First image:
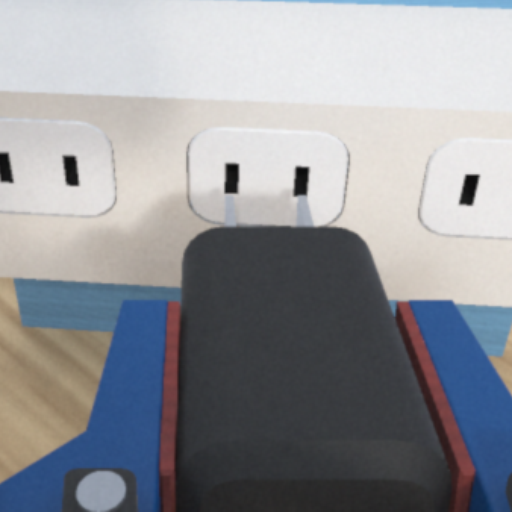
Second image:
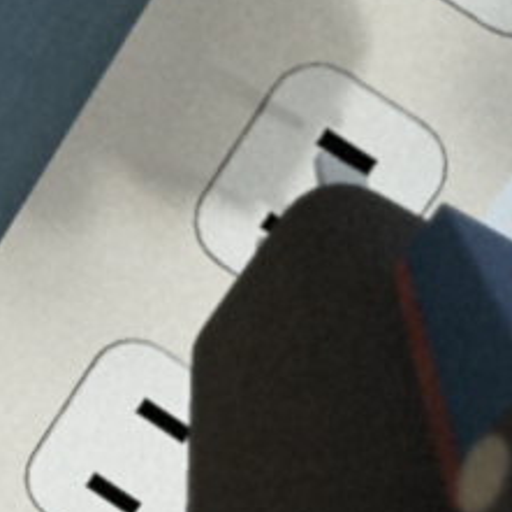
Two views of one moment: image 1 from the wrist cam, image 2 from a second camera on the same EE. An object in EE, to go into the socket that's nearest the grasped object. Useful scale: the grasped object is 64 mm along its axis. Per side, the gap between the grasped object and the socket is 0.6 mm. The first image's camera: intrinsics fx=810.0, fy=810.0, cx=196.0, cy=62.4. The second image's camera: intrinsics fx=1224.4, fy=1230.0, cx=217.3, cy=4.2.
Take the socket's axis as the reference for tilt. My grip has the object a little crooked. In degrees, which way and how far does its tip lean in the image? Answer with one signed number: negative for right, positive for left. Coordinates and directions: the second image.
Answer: 10°
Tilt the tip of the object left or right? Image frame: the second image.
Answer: Right
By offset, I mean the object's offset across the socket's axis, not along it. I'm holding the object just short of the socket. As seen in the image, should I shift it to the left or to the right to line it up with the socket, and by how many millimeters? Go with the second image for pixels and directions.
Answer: To the right, 0.6 mm
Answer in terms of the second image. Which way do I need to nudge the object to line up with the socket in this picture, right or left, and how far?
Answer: Right, 0.6 mm
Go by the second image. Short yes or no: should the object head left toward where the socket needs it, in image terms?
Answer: No
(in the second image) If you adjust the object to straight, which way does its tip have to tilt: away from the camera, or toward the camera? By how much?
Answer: Away from the camera, 9 degrees
